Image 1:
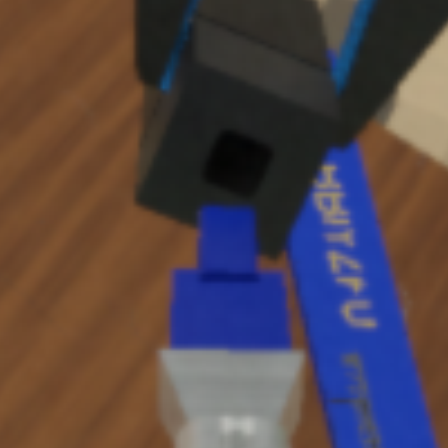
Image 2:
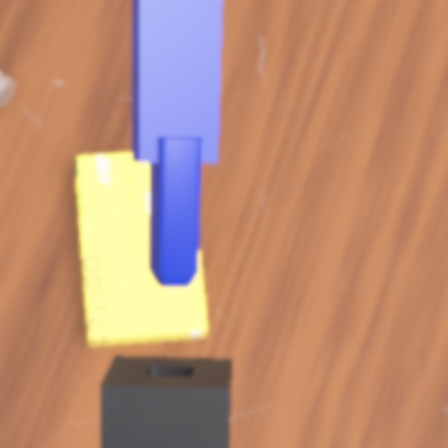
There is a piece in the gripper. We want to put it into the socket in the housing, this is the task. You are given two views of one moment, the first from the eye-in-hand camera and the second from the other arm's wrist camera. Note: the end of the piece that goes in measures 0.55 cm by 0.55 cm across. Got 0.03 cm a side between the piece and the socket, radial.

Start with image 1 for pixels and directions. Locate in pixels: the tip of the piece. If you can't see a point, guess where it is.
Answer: (226, 227)
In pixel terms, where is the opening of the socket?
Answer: (237, 164)
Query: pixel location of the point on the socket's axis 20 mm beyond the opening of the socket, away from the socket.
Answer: (240, 235)
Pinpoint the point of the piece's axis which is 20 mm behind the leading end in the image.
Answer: (228, 307)
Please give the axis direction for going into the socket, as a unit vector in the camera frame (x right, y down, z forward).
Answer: [-0.01, -0.52, 0.85]
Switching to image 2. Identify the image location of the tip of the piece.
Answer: (172, 285)
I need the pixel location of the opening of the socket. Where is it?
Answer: (169, 371)
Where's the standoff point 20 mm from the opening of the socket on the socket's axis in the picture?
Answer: (171, 214)
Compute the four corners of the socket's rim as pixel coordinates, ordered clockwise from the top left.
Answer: (148, 365), (194, 366), (192, 377), (144, 376)
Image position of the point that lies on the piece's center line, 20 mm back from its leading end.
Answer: (175, 122)
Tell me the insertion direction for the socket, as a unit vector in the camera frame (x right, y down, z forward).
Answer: [-0.01, 0.94, 0.35]
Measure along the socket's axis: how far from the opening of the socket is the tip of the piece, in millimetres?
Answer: 11 mm
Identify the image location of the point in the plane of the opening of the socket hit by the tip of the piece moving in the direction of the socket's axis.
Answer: (171, 365)
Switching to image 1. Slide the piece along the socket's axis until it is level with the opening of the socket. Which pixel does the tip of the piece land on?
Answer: (224, 189)
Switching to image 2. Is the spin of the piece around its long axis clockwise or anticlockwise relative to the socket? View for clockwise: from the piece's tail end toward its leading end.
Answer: anticlockwise
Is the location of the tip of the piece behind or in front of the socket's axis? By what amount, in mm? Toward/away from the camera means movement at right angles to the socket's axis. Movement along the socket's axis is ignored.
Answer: 3 mm behind
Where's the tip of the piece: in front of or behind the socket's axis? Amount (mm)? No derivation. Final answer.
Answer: 3 mm behind
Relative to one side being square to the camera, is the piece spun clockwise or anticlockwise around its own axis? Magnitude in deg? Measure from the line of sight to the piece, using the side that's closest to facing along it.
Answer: Hard to tell from this view: probably between 6 degrees clockwise and 22 degrees anticlockwise. I'd look again from closer, or from another side.
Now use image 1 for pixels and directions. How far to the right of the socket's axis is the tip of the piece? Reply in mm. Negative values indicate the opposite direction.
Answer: -1
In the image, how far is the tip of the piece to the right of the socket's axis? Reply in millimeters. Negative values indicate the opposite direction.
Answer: -1
